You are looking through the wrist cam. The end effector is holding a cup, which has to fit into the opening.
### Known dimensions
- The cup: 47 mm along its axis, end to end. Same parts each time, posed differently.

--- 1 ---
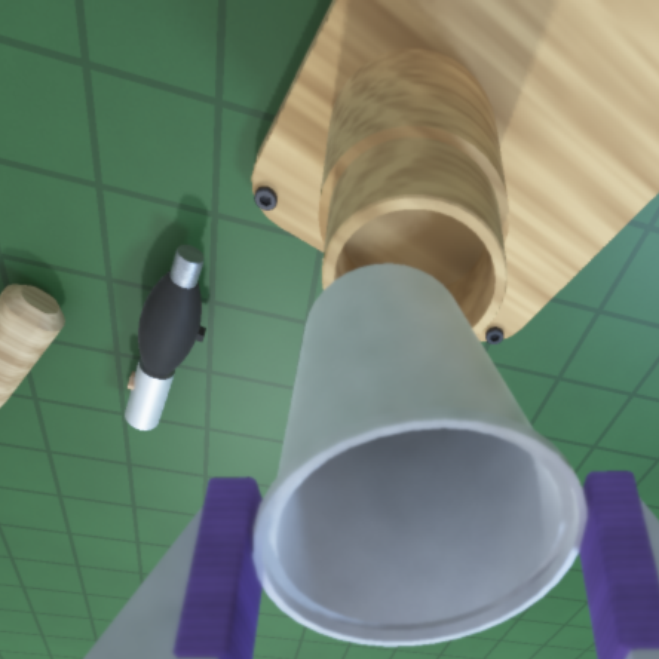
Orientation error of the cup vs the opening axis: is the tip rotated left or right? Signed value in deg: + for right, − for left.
-6.8
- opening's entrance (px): [415, 285]

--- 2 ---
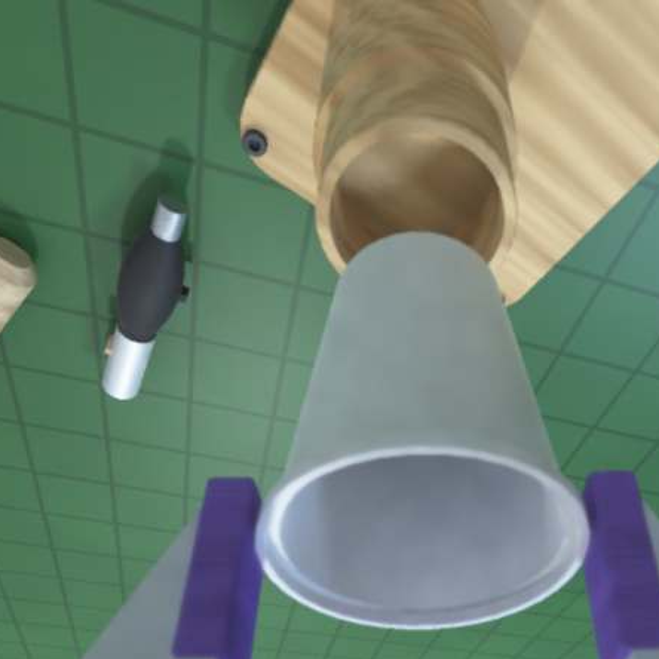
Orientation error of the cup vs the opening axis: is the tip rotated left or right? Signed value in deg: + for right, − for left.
-0.1
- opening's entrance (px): [417, 225]

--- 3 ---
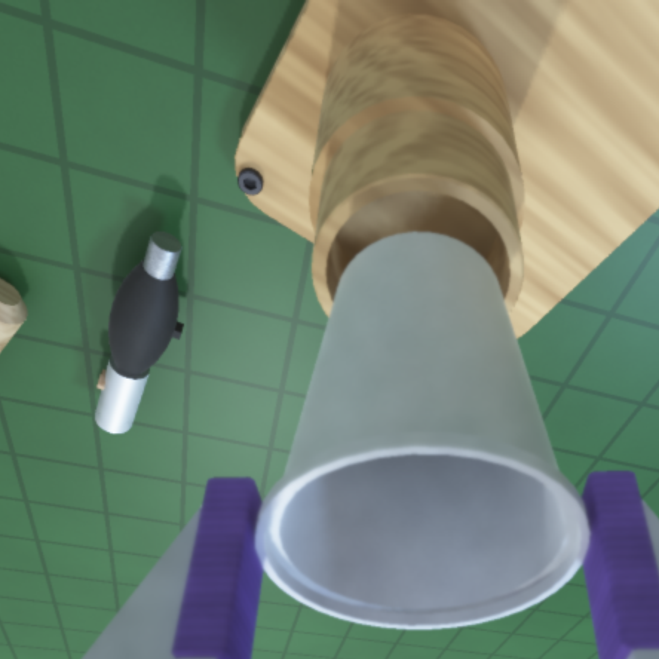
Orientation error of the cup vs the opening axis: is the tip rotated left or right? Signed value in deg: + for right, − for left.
0.0
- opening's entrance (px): [418, 280]

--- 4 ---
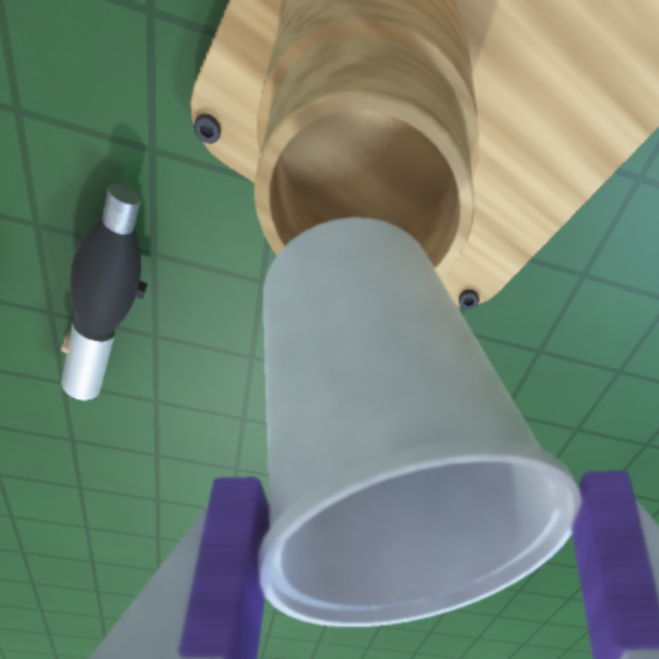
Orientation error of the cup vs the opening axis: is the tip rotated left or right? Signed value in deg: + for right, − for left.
-14.2
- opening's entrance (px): [365, 212]

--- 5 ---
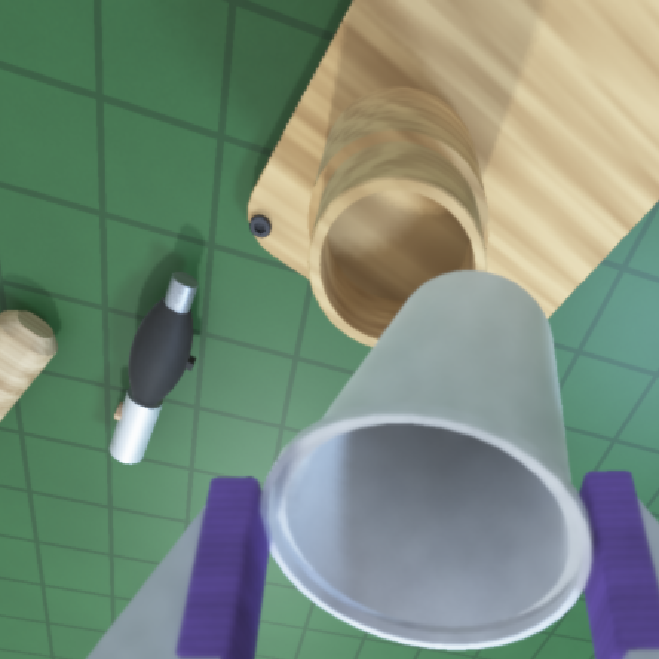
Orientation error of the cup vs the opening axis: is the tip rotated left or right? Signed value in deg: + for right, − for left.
+11.2
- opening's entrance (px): [397, 272]

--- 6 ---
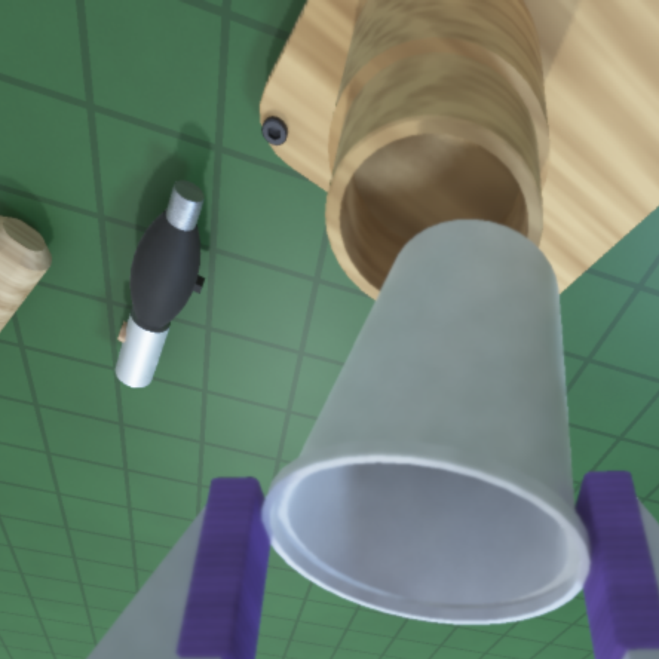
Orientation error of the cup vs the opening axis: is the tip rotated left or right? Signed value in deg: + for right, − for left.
+6.8
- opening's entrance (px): [433, 231]

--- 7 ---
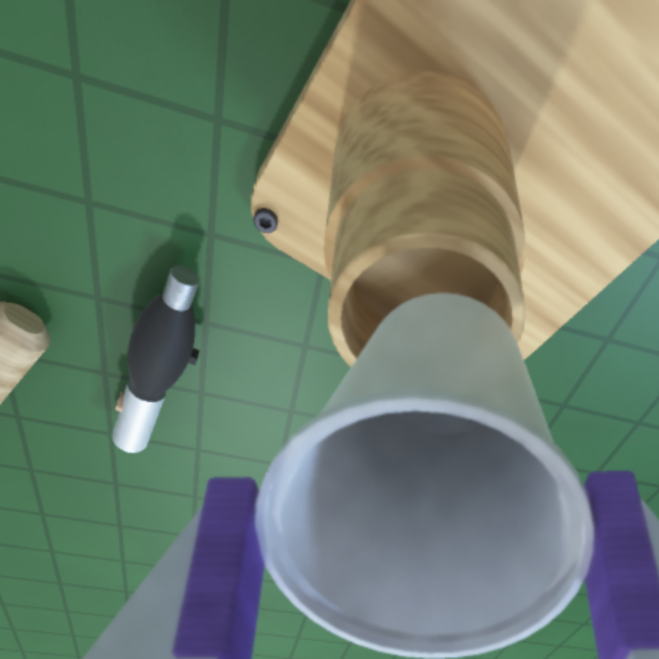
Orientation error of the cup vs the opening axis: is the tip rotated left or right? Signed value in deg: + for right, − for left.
+4.6
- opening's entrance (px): [426, 325]

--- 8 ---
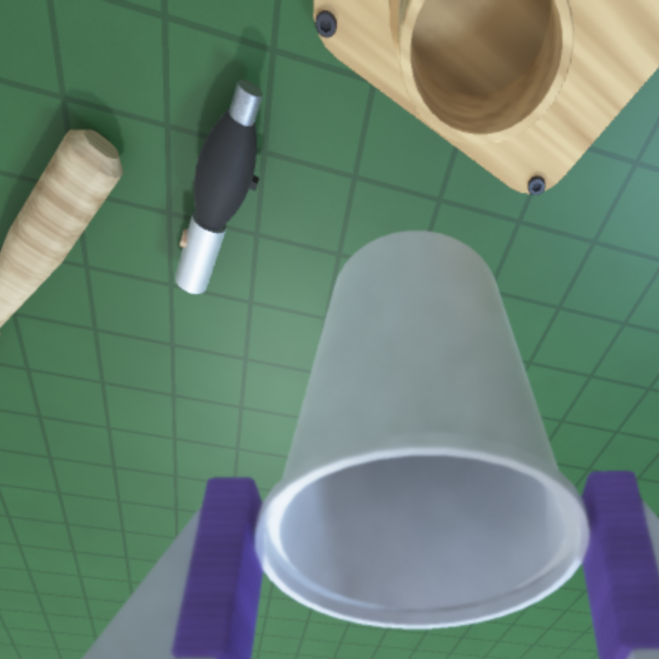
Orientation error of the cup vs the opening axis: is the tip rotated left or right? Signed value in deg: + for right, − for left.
0.0
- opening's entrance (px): [486, 54]
